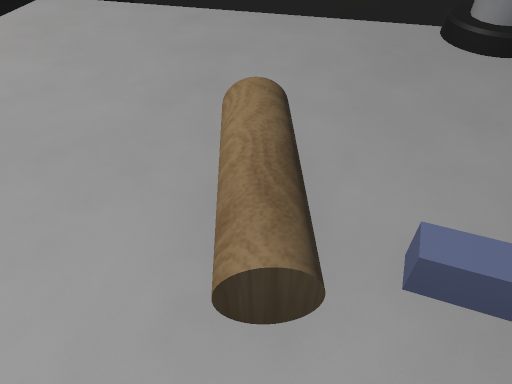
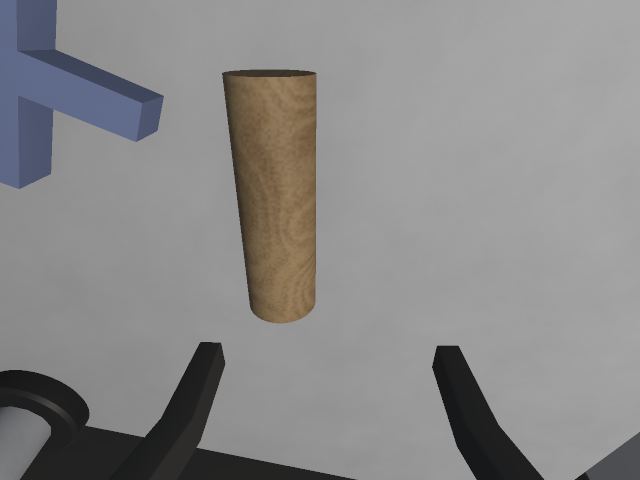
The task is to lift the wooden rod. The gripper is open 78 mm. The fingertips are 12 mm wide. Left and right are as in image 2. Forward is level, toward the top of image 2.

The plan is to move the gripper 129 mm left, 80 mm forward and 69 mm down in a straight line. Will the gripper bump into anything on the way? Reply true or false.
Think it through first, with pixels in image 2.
Path of the gripper's tip: (328, 355) to (34, 96)
Height above the table: 102 mm to 34 mm
Nothing is in the way.
Answer: false
